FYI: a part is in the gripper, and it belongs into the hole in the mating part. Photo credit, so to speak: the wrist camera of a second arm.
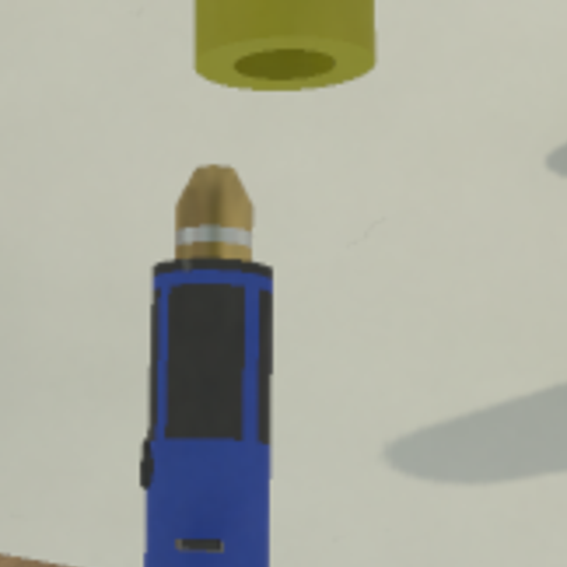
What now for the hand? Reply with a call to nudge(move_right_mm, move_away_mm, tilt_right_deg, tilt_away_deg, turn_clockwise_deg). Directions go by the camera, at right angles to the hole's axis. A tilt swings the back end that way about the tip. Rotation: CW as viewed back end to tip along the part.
nudge(4.3, -22.2, 2, -1, 0)
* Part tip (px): (215, 170)
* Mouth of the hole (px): (284, 65)
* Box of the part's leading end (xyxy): [194, 165, 235, 174]
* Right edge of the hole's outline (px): (336, 63)
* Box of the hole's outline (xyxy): [233, 49, 336, 80]
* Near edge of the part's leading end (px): (214, 165)
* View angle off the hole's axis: 73 deg
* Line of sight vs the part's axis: 76 deg
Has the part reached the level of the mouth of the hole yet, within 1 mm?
Yes
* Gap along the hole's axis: 0.0 cm
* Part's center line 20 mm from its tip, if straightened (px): (219, 471)
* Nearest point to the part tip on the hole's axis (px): (284, 68)
